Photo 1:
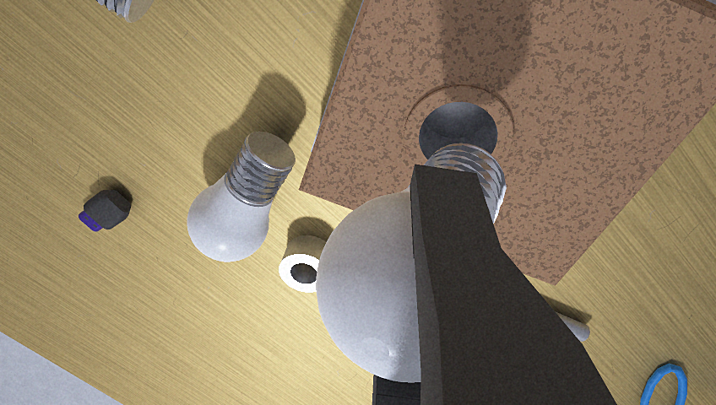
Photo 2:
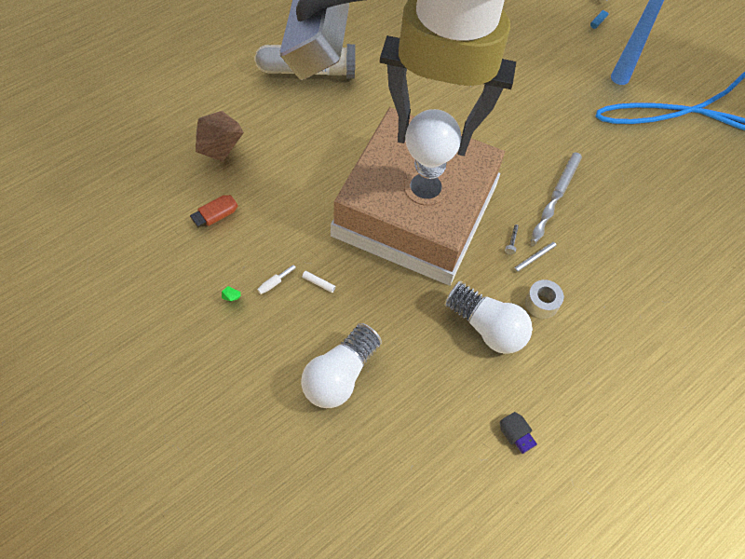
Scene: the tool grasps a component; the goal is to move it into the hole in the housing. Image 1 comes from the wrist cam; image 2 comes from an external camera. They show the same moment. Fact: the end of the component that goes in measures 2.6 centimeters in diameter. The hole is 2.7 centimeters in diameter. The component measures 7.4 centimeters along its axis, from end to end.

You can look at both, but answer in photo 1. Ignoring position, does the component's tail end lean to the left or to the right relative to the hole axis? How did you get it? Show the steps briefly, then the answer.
Leading end at (463, 180)
50 mm back along its center line: (413, 276)
If it were straight, that would be at (470, 297)
The difference has a component of 56.1 px to the left
At about 4.46 px/mm, that's 56.1 / 4.46 = 12.6 mm
Its tail end leans asin(12.6 / 50) = 15° that way, so its leading end points to the right
=> Left
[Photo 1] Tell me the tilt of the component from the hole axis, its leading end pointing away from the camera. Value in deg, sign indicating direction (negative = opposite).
6
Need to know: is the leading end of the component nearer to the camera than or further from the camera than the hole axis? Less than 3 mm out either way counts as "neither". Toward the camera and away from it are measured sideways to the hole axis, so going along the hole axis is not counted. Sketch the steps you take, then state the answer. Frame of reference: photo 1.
Photo 1: leading end at (463, 180), hole at (457, 138)
Photo 2: leading end at (430, 164), hole at (426, 185)
Let g be the gap along the axis, d the offset away from photo 1's camera, and s the offset to the right in photo 1
s ≈ 1.3 mm
In photo 1 it looks 12.9 mm out along the axis: 0.46 g + 0.89 d - 0.01 s = 12.9
In photo 2 it looks 0.1 mm across the axis (right is positive): 0.96 d - 0.27 s = 0.1
Solving: g = 27.2 mm, d = 0.5 mm
=> neither
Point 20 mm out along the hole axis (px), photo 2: (428, 171)
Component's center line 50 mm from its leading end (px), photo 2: (433, 139)
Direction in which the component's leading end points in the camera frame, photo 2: [0.03, 0.24, 0.97]
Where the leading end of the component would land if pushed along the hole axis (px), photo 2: (426, 184)
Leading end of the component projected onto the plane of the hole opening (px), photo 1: (461, 138)
